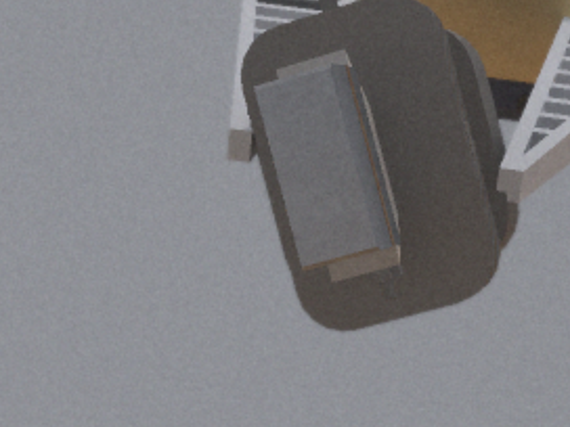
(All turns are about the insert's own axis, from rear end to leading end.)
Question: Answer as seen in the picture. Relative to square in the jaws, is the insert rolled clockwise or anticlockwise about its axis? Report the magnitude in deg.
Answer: anticlockwise, 24.1°
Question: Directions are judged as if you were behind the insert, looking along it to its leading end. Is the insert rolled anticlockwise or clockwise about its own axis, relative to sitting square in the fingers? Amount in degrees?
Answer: clockwise, 24.1°
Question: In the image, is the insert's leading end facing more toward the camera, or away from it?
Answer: toward
